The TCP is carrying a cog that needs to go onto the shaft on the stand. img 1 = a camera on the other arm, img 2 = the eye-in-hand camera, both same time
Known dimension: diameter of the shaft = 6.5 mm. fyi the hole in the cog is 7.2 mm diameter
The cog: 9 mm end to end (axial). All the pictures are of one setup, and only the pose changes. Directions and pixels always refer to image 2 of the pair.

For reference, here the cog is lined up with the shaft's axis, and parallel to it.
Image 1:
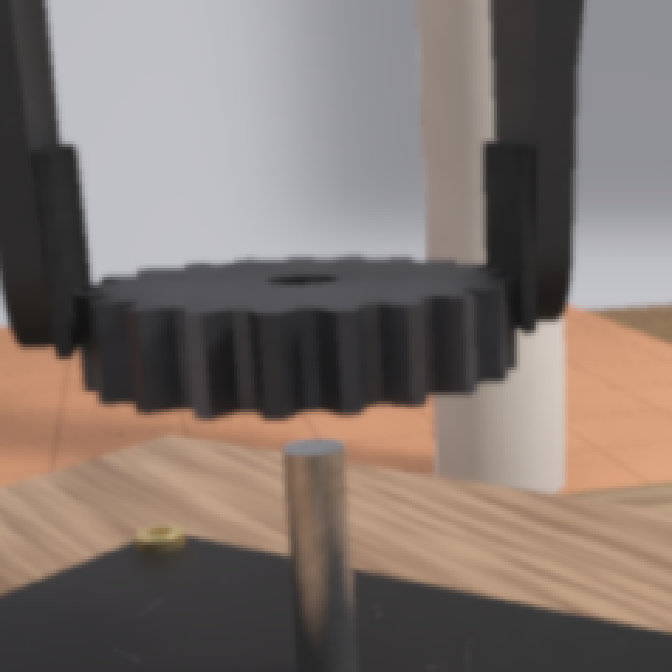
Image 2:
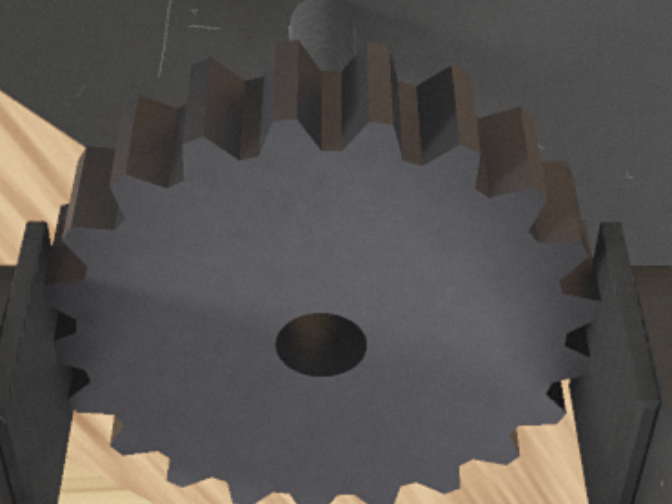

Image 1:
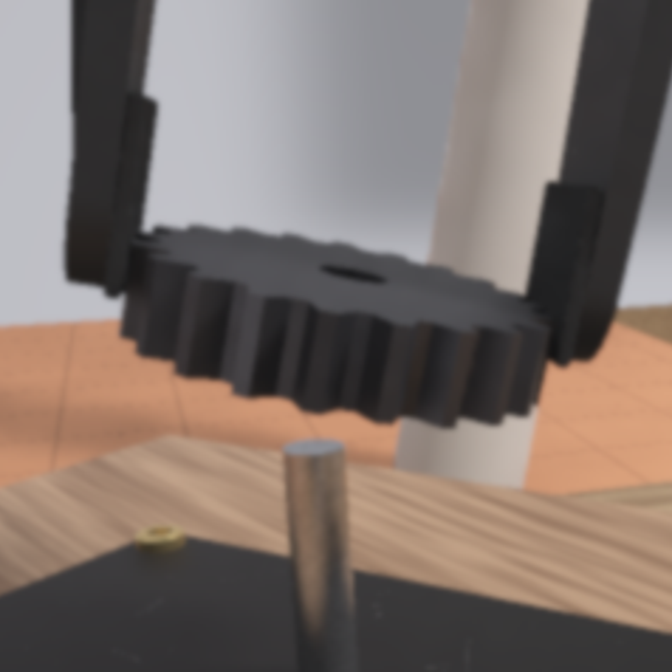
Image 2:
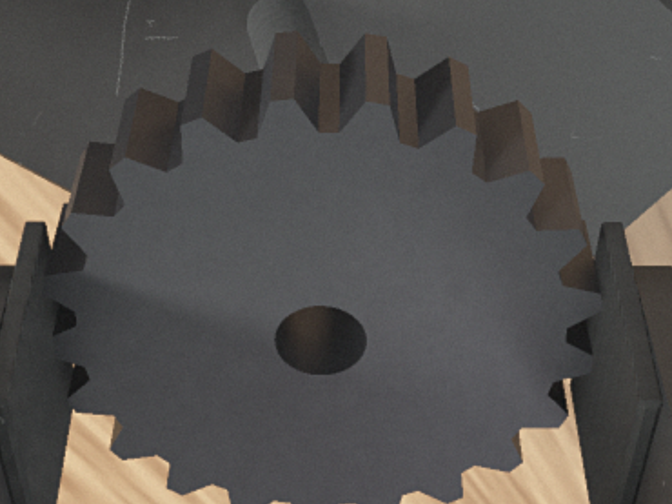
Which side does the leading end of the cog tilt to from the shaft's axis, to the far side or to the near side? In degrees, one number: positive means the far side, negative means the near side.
6.6
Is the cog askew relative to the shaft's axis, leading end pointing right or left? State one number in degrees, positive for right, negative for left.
11.5
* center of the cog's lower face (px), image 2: [322, 267]
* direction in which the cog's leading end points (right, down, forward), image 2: [0.02, -0.67, 0.74]

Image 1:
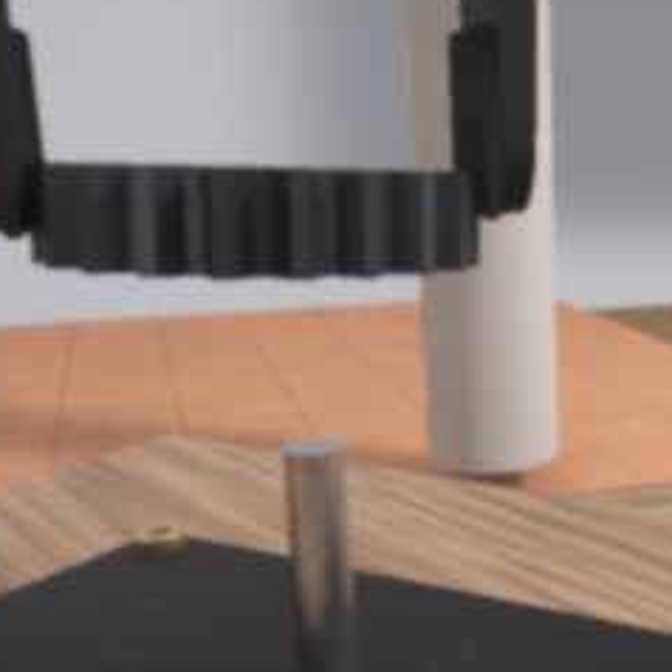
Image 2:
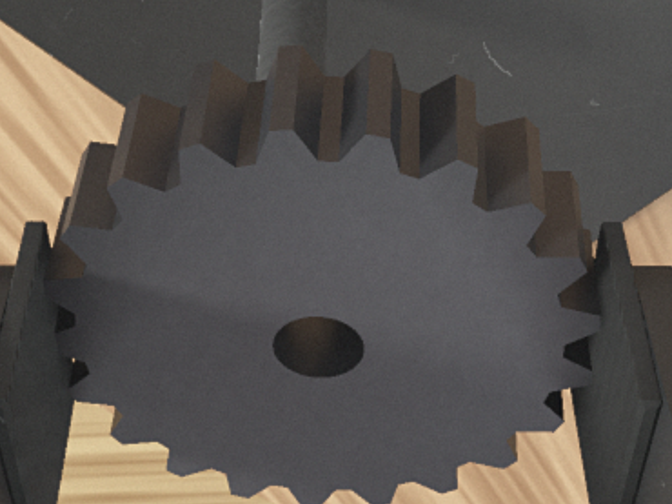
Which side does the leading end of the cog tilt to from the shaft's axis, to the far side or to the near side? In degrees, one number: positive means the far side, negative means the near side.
-1.9
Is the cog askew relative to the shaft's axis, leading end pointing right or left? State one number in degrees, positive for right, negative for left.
2.2
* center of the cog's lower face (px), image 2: [324, 263]
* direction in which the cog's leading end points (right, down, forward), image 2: [0.05, -0.75, 0.65]

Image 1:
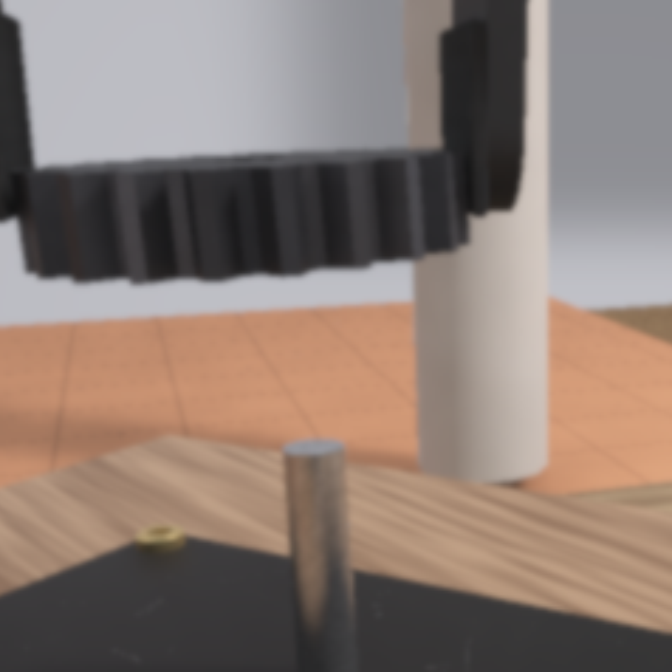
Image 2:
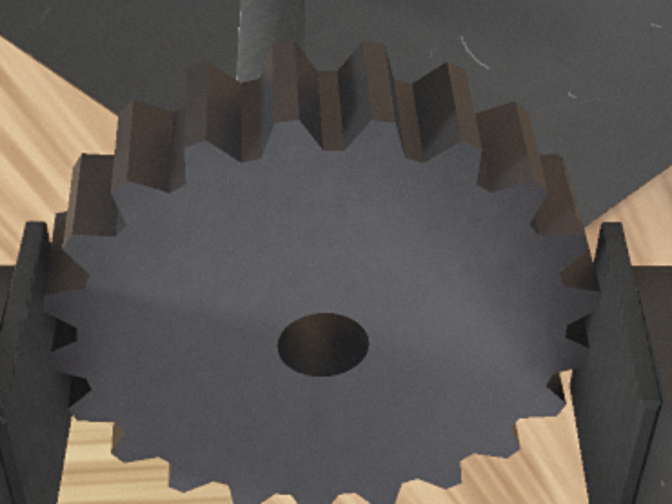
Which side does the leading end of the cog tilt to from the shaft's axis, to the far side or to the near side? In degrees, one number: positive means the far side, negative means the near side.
0.0
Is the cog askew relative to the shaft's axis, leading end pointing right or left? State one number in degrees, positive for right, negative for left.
-2.1
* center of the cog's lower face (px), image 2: [318, 264]
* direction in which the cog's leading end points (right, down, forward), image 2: [-0.04, -0.73, 0.69]
